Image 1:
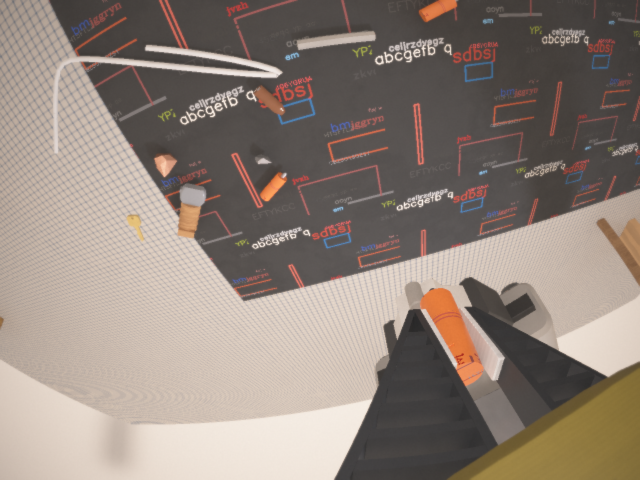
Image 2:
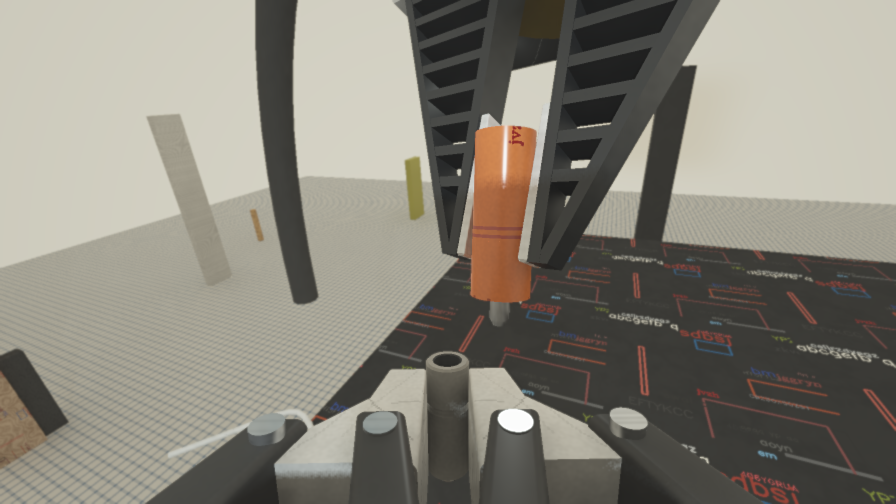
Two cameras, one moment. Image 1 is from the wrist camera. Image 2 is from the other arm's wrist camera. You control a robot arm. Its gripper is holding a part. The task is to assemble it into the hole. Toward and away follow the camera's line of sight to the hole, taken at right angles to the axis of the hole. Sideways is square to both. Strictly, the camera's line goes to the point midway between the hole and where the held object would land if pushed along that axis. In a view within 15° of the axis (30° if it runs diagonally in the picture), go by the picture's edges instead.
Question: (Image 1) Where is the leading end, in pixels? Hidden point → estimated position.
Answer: (432, 290)

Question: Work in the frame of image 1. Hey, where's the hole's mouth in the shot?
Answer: (422, 321)

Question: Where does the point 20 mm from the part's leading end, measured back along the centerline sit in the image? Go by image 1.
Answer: (445, 324)

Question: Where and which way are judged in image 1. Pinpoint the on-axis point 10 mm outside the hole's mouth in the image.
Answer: (427, 338)

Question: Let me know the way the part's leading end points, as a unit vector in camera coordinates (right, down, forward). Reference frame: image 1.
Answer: [0.02, -0.50, 0.87]

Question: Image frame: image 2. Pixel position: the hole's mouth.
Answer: (447, 359)

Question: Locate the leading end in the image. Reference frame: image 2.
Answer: (498, 324)

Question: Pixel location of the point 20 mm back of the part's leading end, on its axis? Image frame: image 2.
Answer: (502, 238)

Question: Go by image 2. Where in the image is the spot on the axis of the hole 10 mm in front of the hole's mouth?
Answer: (446, 309)

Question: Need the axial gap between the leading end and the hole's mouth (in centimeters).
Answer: 0.09

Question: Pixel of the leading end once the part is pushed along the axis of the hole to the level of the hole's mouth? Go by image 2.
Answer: (498, 328)

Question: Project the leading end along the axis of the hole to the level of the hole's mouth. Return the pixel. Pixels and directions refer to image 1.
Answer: (431, 289)

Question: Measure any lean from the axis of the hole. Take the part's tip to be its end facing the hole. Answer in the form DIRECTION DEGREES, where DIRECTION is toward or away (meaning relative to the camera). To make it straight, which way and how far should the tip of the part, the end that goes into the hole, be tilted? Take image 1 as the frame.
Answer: toward 4.4

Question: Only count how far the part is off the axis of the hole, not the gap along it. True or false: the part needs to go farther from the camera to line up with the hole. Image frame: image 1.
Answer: True

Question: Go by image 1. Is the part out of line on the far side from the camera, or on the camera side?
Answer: On the camera side, 18.0 mm.

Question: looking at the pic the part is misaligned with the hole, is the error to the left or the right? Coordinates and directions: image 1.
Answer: to the right

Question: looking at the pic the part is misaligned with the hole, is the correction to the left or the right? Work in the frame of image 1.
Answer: to the left
